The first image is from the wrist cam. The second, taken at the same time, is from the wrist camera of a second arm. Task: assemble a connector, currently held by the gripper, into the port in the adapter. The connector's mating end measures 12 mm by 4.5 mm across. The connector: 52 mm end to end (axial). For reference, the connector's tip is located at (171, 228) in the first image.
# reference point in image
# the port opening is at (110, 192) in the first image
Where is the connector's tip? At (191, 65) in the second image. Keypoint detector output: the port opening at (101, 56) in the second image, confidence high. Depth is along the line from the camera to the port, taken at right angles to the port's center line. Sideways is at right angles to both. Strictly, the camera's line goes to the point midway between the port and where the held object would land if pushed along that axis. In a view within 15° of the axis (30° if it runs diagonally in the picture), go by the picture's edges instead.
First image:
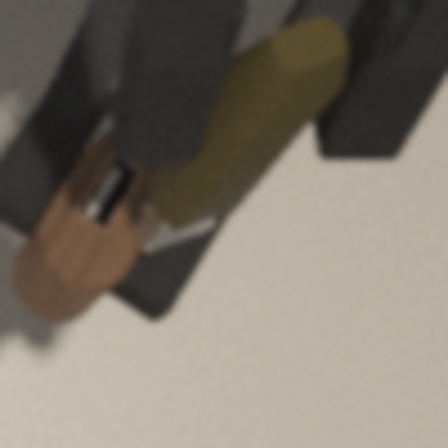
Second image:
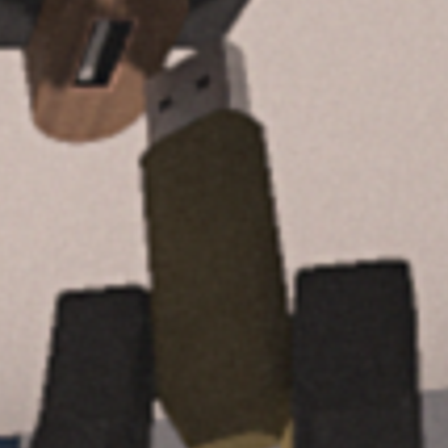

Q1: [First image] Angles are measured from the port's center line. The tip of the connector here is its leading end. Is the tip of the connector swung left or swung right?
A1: It's swung right.

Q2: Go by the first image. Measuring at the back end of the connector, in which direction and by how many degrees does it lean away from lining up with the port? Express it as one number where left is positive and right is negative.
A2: +4°
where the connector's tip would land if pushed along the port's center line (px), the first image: (168, 232)

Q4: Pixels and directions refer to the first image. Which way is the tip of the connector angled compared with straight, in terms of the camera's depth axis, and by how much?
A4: Away from the camera, 5°

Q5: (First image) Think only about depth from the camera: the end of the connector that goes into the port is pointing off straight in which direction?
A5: Away from the camera
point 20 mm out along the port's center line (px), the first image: (160, 129)

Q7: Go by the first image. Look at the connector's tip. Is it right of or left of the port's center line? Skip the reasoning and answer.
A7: right

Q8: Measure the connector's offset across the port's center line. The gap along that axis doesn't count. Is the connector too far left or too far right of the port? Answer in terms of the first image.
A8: right
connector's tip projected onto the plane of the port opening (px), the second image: (189, 57)
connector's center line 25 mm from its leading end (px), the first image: (226, 154)

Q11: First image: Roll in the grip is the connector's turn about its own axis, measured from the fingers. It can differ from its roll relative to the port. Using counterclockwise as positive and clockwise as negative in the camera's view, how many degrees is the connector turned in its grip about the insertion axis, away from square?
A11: +23°

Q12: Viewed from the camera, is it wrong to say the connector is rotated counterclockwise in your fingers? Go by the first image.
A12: No

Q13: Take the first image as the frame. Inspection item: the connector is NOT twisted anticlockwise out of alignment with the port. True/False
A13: True
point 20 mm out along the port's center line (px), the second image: (127, 179)
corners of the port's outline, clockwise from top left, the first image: (114, 154), (140, 172), (105, 230), (78, 212)
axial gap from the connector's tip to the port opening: 1.4 mm
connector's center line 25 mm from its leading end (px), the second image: (210, 232)
